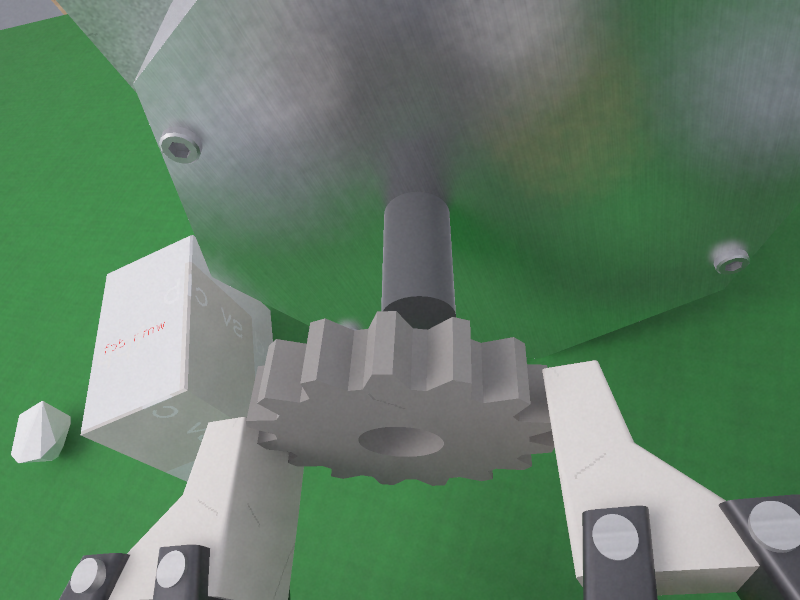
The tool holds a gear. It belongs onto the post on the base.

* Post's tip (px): (418, 317)
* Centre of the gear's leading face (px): (403, 389)
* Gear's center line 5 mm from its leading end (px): (402, 417)
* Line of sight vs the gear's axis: 65°
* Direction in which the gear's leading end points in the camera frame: [0.04, -0.83, 0.56]
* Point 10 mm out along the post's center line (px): (419, 368)
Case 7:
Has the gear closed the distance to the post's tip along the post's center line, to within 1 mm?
No
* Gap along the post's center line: 12.8 mm
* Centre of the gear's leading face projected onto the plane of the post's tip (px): (403, 324)
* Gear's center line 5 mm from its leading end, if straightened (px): (403, 417)
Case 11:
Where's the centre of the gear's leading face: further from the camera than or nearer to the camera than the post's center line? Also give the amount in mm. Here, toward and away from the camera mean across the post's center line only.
Further, 2.1 mm
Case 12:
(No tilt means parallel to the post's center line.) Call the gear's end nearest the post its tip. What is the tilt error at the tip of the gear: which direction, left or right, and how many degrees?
Right, 2°
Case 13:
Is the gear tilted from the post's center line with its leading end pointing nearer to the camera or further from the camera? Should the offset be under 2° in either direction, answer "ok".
ok
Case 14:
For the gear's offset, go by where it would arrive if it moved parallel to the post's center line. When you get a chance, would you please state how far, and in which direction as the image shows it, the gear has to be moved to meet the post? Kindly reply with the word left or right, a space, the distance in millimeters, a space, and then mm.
right 2.6 mm
